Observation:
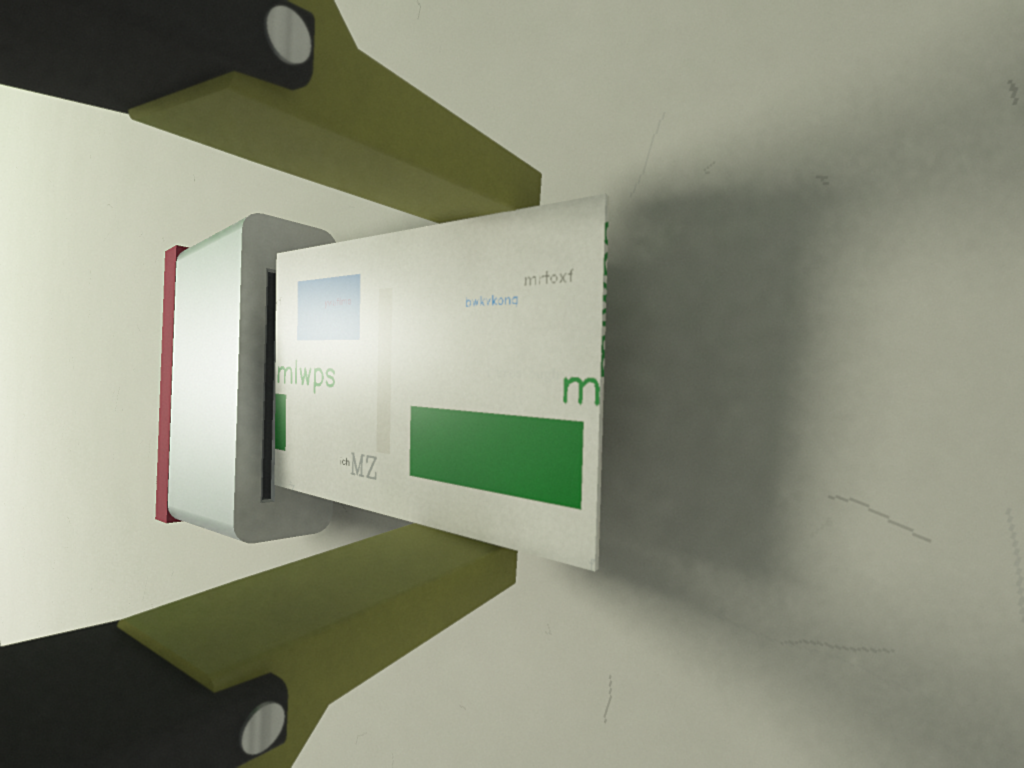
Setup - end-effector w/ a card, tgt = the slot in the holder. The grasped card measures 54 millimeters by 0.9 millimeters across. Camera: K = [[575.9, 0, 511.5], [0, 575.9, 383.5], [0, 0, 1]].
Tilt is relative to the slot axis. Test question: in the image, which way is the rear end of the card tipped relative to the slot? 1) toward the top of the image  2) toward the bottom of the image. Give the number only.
2
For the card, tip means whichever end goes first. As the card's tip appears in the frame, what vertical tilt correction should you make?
Tip tilted down
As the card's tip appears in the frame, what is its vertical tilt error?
Tip tilted up
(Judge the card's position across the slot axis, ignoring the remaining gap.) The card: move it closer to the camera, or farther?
Farther
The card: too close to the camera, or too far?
Too close
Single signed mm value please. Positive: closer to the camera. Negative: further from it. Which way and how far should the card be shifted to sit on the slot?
-0.7
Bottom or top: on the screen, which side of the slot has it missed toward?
top
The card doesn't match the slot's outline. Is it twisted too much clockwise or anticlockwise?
anticlockwise
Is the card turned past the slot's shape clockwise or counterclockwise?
counterclockwise
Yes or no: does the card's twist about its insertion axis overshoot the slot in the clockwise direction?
No
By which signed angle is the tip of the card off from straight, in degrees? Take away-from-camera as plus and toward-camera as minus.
-4°
